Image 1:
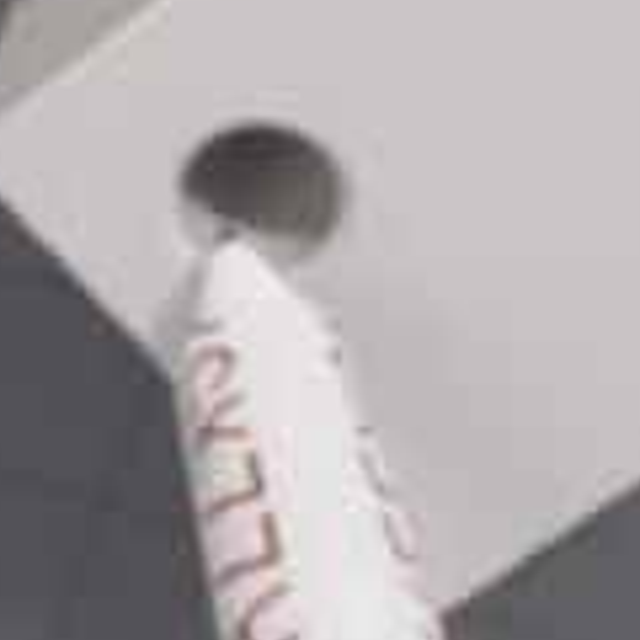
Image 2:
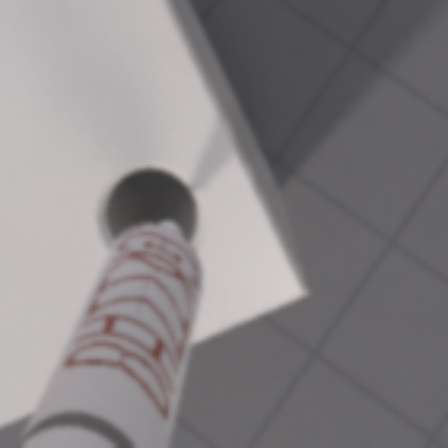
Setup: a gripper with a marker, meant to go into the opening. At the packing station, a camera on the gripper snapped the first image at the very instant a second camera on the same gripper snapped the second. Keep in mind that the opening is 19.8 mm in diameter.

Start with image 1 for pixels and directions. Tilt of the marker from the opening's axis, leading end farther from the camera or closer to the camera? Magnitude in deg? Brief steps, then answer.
Leading end at (224, 232)
50 mm back along its center line: (296, 509)
If it were straight, that would be at (209, 483)
The difference has a component of 29.2 px farther from the camera
At about 9.26 px/mm, that's 29.2 / 9.26 = 3.2 mm
Its tail end leans asin(3.2 / 50) = 4° that way, so its leading end points closer to the camera
Answer: 4° closer
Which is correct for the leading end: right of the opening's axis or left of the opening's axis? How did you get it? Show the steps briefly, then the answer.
Leading end at (224, 232), opening at (258, 208)
Gap along the axis ≈ 3.6 mm
Pushed straight in, it lands at (225, 218)
Its miss has a component of 32.3 px left
Scale that way ≈ 8.49 px/mm
Offset = 32.3 / 8.49 = 3.8 mm
Answer: left
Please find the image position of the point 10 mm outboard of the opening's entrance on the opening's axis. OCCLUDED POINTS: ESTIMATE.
(257, 247)
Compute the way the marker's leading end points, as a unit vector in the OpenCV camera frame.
[-0.23, -0.40, 0.89]
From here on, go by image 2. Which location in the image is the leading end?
(172, 224)
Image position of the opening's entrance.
(152, 218)
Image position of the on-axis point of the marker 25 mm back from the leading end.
(156, 270)
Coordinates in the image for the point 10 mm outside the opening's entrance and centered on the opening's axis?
(152, 240)
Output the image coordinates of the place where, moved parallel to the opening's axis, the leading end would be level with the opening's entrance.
(171, 216)
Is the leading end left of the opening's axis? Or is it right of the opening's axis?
right
